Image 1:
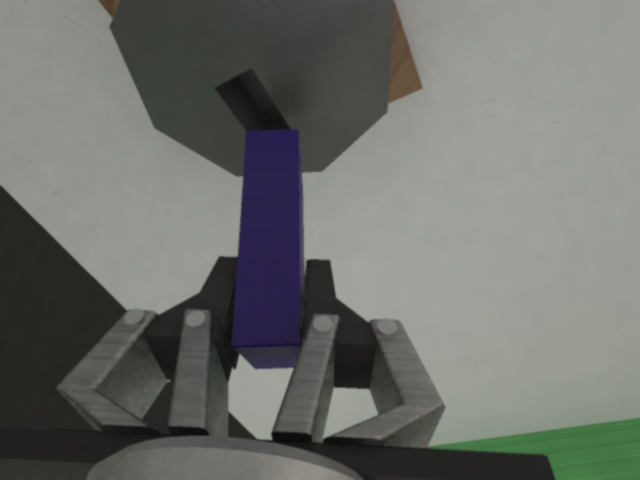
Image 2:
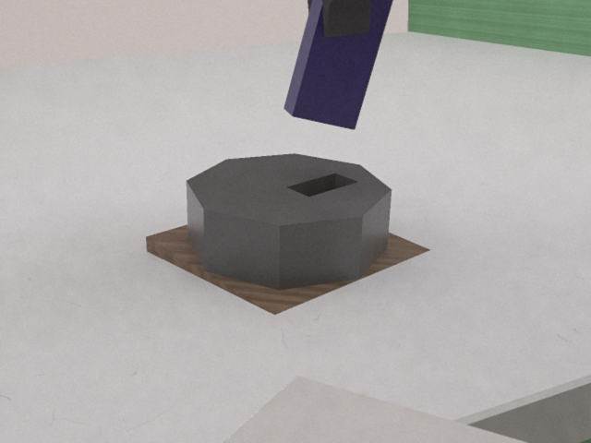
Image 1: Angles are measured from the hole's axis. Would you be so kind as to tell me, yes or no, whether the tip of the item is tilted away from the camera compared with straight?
No
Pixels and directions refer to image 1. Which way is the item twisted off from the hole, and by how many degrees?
Clockwise, 26°
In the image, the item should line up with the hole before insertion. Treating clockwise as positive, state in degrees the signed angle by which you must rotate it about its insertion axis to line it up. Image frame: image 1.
-26°
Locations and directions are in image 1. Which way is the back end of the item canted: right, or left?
It's canted right.
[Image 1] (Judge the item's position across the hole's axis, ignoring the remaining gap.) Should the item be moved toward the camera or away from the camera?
away from the camera
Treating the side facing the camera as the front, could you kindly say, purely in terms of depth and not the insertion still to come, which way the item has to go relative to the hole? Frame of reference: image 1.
Toward the back
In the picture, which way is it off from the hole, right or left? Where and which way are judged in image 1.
right
